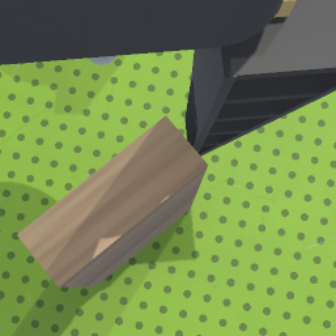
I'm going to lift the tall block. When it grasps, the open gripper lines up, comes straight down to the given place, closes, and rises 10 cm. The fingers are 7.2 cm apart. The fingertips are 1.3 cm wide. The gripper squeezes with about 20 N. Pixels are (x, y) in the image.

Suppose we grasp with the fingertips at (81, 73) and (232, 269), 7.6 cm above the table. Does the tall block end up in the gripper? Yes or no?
Yes
